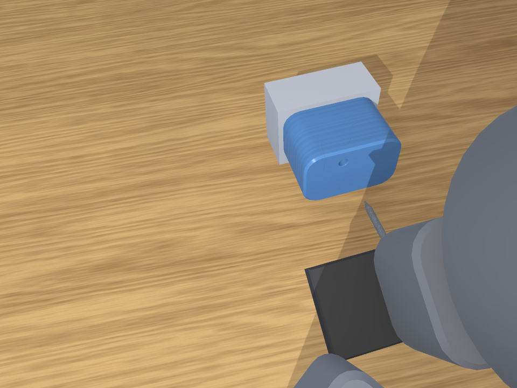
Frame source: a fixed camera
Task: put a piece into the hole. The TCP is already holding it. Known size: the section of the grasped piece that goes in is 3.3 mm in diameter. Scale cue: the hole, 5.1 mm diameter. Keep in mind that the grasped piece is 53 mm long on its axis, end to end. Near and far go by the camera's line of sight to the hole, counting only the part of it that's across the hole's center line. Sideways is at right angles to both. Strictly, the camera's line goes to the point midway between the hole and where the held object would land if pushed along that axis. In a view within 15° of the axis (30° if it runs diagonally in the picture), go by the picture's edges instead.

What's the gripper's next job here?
It's lined up and straight, so push it straight in.
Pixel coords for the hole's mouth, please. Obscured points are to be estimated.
(343,162)
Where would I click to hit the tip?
(364,201)
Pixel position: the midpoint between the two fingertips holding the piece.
(397,266)
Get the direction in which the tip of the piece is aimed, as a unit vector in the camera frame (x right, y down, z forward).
[-0.26, -0.75, 0.61]
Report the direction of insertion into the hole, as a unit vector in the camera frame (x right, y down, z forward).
[-0.27, -0.74, 0.62]
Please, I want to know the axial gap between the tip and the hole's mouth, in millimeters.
26.8 mm
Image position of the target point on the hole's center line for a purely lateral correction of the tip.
(364,201)
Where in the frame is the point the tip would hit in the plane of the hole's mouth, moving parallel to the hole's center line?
(343,162)
